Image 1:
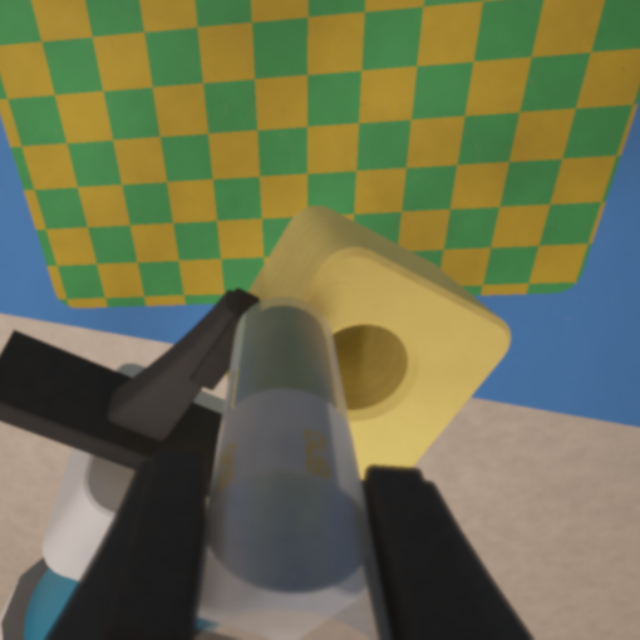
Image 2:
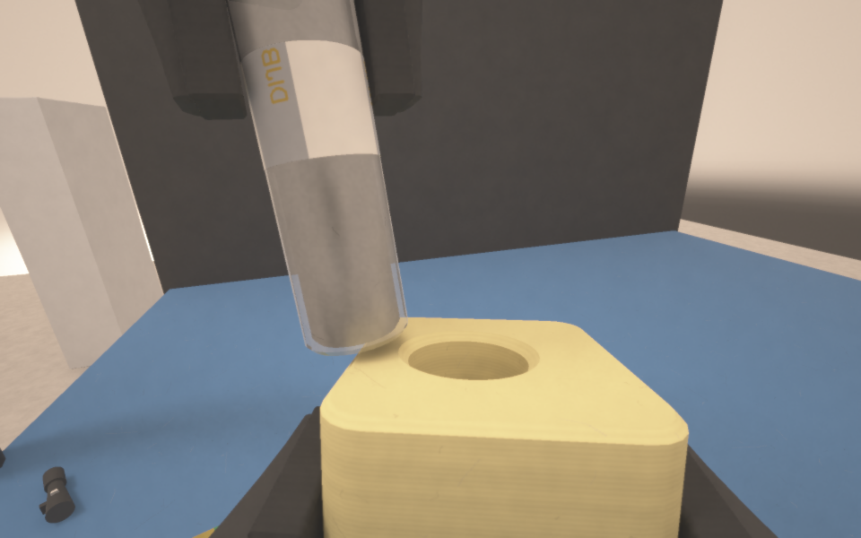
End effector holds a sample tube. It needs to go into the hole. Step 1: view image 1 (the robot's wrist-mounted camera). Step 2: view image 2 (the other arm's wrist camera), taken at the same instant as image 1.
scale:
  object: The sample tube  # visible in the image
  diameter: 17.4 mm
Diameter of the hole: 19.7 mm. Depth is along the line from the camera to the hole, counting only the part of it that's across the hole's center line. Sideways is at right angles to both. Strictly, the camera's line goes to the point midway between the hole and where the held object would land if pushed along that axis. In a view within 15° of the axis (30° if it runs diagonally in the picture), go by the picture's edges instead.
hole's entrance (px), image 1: [360, 373]
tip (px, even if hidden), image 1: [283, 337]
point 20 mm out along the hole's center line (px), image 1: [401, 444]
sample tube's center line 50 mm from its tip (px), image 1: [287, 602]
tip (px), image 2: [358, 335]
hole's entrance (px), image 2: [467, 350]
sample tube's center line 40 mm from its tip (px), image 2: [308, 84]
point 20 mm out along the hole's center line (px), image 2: [470, 229]
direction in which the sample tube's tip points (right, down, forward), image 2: [0.15, 0.97, 0.19]
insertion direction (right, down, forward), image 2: [-0.01, 0.99, 0.13]
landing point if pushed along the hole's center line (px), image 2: [358, 345]
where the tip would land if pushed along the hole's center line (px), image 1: [281, 332]
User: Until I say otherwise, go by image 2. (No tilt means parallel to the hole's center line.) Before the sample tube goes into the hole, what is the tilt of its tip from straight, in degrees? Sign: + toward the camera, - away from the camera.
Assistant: -3.5°
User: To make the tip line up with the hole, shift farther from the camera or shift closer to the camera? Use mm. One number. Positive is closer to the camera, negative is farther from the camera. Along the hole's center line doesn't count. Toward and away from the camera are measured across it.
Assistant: 2.9
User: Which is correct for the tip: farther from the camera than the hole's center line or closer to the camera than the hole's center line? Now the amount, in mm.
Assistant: farther, 2.9 mm
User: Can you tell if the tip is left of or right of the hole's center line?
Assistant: left
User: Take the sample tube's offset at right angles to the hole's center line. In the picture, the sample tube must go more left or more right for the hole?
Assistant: More right
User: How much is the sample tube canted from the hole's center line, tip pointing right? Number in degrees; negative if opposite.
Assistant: 9.4
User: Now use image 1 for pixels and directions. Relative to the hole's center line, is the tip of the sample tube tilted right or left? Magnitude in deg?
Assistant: right, 8.9 degrees
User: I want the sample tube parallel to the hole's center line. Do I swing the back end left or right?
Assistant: right
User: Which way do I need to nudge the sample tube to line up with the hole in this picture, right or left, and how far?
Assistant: Right, 10.2 mm
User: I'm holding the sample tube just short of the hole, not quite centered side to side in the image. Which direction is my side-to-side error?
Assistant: Leftward.
